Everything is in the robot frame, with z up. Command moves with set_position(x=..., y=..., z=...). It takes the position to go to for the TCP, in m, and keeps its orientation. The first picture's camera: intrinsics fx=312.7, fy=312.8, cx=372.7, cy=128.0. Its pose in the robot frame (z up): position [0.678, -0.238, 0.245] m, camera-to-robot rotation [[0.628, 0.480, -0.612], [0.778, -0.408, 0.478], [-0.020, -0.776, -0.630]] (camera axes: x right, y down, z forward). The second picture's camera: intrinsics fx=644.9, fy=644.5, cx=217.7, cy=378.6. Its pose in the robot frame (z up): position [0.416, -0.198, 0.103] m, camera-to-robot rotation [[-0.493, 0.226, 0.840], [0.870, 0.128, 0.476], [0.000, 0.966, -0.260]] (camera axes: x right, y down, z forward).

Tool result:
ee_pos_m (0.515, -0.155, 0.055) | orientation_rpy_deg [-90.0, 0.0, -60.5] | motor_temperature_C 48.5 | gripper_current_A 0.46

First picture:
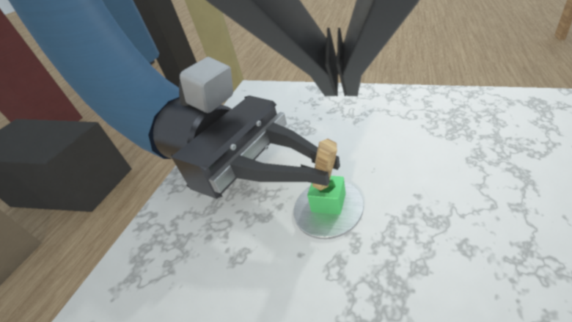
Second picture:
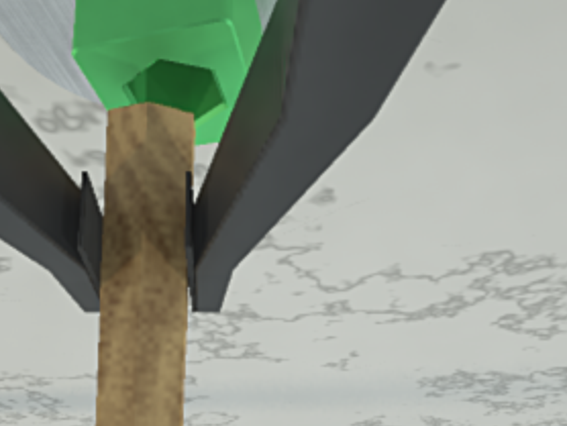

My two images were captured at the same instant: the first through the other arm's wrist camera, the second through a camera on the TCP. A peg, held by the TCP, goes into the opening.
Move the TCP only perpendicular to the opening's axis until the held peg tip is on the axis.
set_position(x=0.516, y=-0.150, z=0.055)

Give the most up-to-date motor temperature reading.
48.5 C
